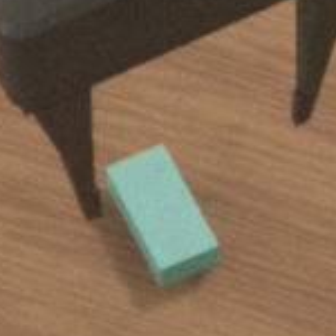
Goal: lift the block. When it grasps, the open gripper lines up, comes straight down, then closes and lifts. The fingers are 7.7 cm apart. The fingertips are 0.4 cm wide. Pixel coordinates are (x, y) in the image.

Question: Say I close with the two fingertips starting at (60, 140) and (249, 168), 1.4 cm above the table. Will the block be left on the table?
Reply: Yes
